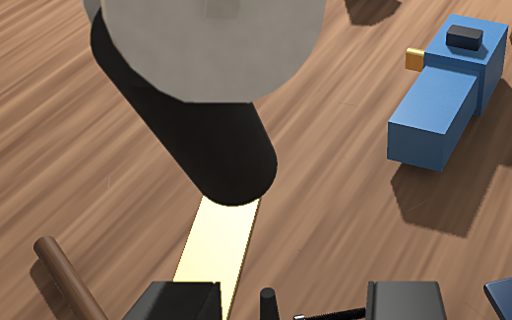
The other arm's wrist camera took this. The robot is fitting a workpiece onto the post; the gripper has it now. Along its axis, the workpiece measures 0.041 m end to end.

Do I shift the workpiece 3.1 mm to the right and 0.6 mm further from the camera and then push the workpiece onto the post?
Not yet. Swing the workpiece's rear end 9.2° to the right and 33.0° further from the camera, pivoting on its bottom. Then make that move, and push it straight on.
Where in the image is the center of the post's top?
(267, 292)
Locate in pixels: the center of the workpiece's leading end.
(235, 167)
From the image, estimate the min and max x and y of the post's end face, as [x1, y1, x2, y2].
[260, 287, 274, 297]
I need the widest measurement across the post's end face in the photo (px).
15 px
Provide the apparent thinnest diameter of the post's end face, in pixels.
10 px
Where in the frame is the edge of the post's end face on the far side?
(266, 287)
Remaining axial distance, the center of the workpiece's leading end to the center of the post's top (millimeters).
26.3 mm
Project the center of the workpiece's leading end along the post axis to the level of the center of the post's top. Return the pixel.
(248, 297)
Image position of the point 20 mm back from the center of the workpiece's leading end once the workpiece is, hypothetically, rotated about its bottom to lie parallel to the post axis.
(223, 43)
